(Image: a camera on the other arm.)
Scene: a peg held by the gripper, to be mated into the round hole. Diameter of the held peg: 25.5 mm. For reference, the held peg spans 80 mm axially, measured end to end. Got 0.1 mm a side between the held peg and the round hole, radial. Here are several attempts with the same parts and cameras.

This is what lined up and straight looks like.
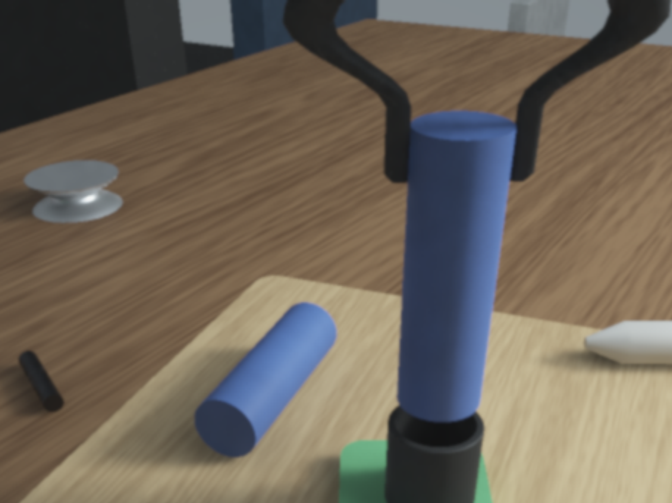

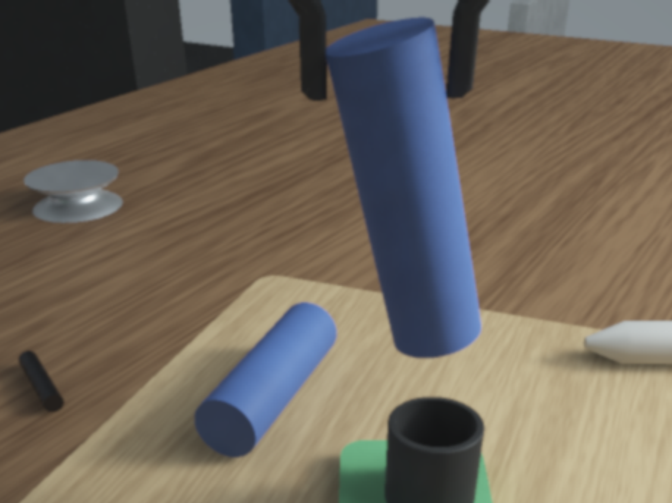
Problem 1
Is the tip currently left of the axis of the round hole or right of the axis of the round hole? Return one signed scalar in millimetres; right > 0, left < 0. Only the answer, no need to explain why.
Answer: -2.0
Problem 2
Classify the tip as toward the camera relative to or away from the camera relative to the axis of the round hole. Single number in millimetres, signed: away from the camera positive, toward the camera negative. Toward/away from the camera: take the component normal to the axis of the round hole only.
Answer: -0.5
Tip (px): (436,333)
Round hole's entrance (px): (435,422)

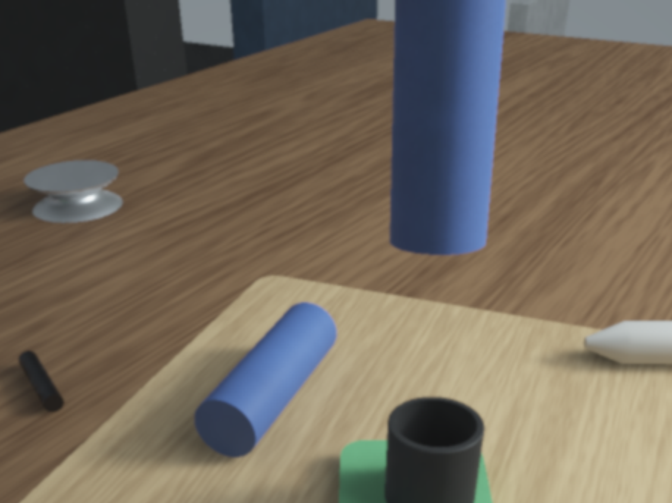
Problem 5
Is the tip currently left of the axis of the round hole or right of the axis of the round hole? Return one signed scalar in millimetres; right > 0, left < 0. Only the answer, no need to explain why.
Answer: -4.0
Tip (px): (437,241)
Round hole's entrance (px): (435,422)

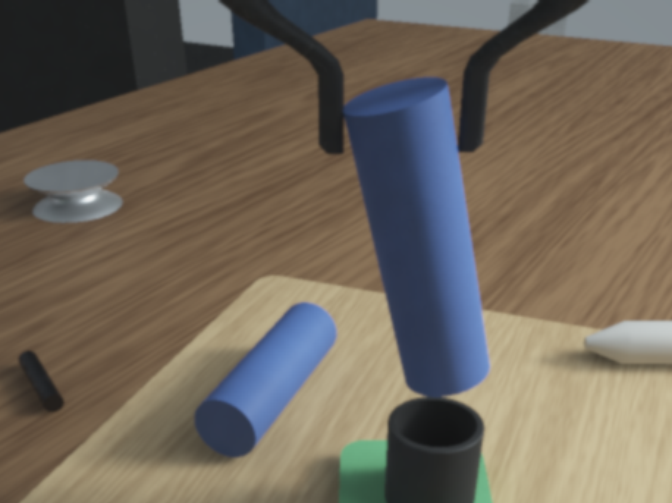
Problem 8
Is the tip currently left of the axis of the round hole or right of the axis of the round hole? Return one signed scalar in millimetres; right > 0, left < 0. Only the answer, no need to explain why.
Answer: 1.8
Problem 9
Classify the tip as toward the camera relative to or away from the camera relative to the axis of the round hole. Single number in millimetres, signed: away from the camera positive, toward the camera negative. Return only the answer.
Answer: 0.4
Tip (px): (446,371)
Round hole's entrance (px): (435,422)

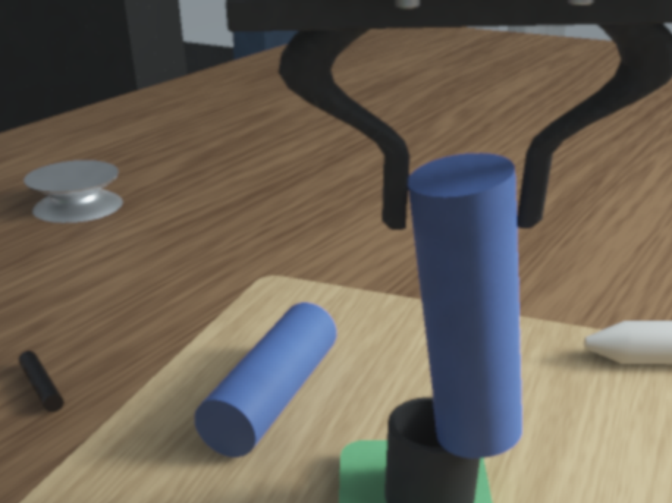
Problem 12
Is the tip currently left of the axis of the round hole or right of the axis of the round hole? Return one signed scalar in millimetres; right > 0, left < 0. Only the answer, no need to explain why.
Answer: 13.4
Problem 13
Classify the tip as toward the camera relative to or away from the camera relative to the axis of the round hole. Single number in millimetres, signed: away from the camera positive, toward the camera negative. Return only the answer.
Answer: -5.1
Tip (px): (479,430)
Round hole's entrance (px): (435,422)

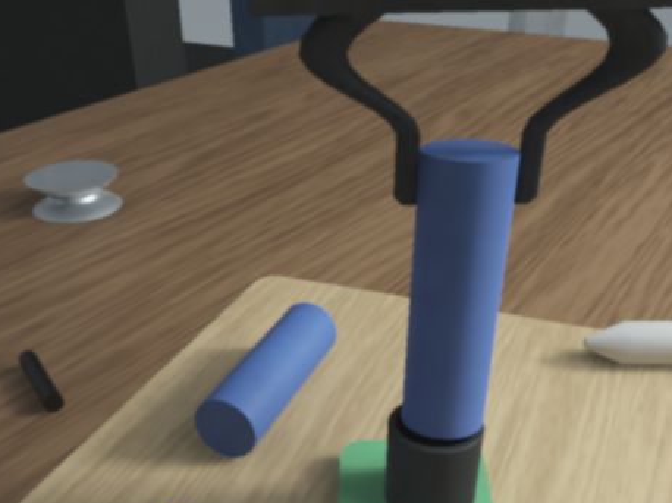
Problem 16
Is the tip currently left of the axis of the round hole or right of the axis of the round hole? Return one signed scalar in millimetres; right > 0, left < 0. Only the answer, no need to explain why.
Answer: 1.8
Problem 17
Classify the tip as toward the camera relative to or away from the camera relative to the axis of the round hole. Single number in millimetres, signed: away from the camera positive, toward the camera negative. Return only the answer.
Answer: 0.9
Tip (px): (442,417)
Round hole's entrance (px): (435,422)

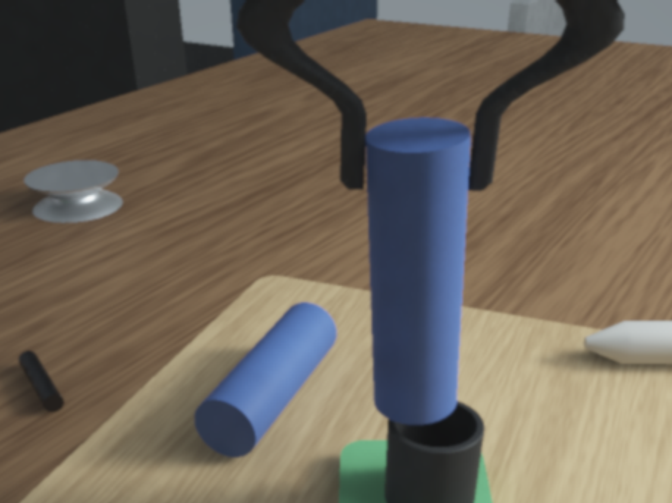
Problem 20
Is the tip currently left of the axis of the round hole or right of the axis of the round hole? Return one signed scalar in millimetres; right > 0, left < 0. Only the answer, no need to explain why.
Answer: -7.0
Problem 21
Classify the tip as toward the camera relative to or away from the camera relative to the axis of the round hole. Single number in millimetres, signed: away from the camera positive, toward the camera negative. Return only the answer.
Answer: 0.2
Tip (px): (414,399)
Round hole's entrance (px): (435,422)

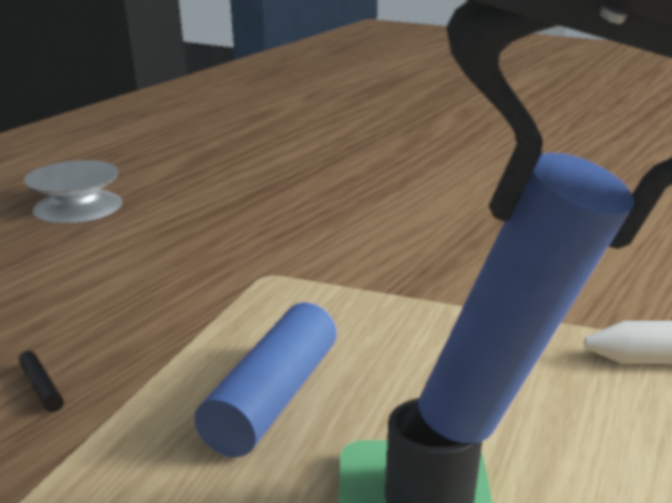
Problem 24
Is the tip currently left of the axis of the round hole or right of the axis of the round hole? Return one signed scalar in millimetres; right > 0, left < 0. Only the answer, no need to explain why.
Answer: 6.2
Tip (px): (457,411)
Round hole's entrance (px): (435,422)
